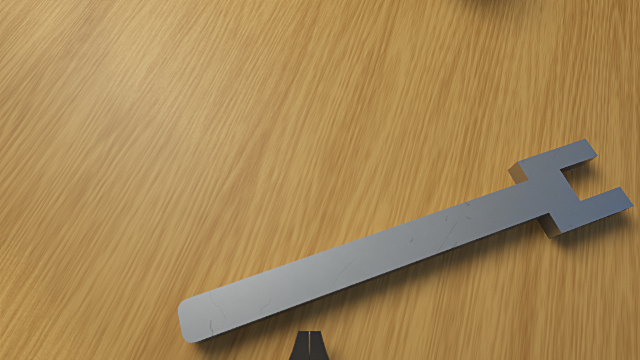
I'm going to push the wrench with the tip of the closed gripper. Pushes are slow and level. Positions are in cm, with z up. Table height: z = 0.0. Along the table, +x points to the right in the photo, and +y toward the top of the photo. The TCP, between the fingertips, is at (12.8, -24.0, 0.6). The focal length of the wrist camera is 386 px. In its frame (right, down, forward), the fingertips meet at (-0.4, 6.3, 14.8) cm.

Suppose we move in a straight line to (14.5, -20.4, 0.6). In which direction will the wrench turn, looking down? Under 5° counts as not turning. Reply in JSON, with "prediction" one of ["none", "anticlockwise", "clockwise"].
{"prediction": "clockwise"}
